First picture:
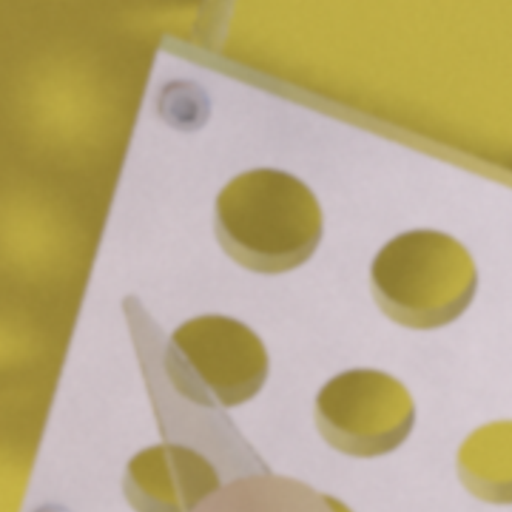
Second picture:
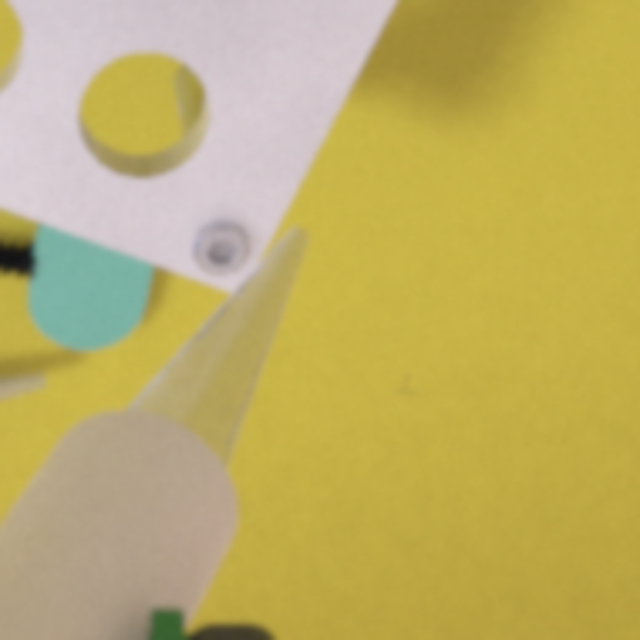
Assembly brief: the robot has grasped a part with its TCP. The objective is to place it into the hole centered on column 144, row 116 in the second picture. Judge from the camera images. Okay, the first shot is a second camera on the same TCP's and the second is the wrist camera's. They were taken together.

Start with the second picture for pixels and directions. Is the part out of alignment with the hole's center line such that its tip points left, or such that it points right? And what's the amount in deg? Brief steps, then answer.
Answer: Tip at [298, 238]
50 mm back along its center line: [158, 469]
If it were straight, that would be at [366, 503]
The difference has a component of 197.8 px left
At about 11.8 px/mm, that's 197.8 / 11.8 = 16.8 mm
Its back end leans asin(16.8 / 50) = 20° that way, so its tip points right
Answer: 20° right

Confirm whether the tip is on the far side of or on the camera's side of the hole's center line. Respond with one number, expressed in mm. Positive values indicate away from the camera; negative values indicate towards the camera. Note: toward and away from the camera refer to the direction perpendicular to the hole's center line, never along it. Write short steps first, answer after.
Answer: The second picture: tip at [298, 238], hole at [144, 116]
The first picture: tip at [131, 302], hole at [267, 222]
Let g be the gap along the axis, d the offset away from the second picture's camera, and s the offset to the right in the second picture
s ≈ 14.4 mm
In the second picture it looks 14.8 mm out along the axis: 0.39 g + 0.92 d - 0.08 s = 14.8
In the first picture it looks 12.9 mm out along the axis: 0.4 g - 0.83 d + 0.39 s = 12.9
Solving: g = 28.8 mm, d = 5.1 mm
Answer: 5.1

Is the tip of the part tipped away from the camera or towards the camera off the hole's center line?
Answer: Away

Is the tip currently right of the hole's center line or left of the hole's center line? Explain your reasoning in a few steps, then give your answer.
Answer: Tip at [298, 238], hole at [144, 116]
Gap along the axis ≈ 28.8 mm
Pushed straight in, it lands at [270, 129]
Its miss has a component of 121.7 px right
Scale that way ≈ 8.48 px/mm
Offset = 121.7 / 8.48 = 14.4 mm
Answer: Right
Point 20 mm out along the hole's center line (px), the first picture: [257, 283]
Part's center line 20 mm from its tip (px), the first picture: [170, 378]
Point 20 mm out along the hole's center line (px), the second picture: [152, 188]
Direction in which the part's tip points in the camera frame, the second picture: [0.35, -0.55, 0.76]
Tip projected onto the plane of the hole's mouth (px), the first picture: [159, 211]
